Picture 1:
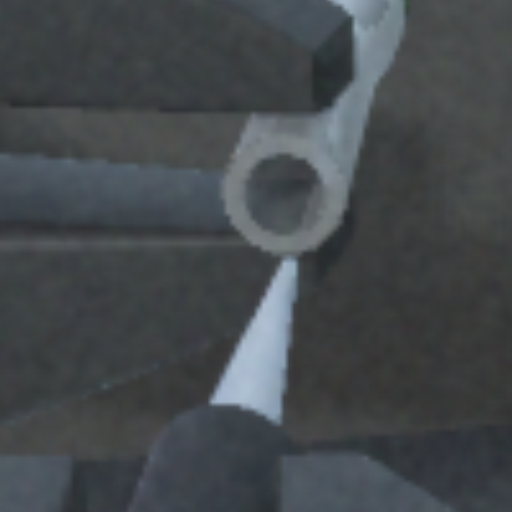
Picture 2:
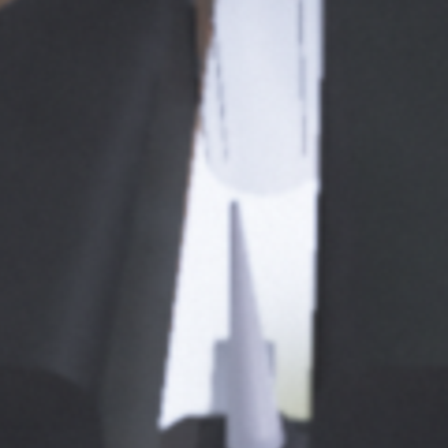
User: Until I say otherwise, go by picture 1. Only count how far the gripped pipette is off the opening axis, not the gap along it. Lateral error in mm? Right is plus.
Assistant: 2.4 mm
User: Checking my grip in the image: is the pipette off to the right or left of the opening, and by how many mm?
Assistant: Right, 2.4 mm
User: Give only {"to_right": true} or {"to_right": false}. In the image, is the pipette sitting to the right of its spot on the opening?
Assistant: {"to_right": true}
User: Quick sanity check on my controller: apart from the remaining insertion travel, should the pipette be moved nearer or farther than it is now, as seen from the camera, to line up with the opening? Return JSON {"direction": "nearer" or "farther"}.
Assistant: {"direction": "nearer"}
